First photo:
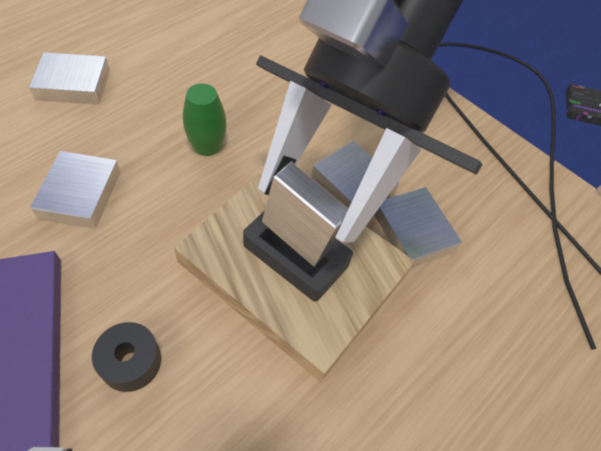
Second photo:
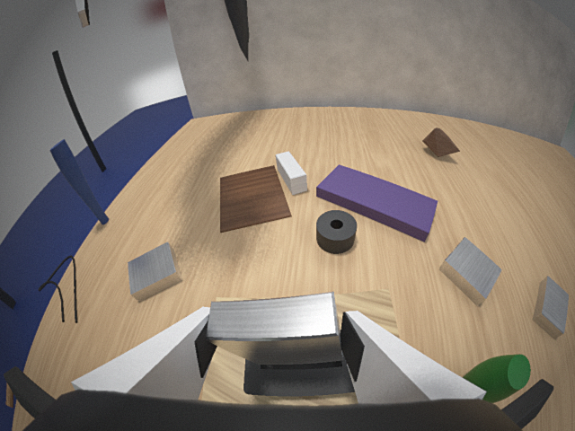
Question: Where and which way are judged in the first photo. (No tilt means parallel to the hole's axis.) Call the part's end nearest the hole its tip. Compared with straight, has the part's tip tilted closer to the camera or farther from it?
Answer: Farther from the camera.
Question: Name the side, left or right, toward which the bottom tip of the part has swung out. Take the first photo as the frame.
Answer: left
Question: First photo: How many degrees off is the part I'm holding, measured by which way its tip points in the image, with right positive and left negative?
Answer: -6.8°
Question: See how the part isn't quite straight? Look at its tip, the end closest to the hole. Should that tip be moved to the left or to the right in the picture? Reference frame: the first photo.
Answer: Right
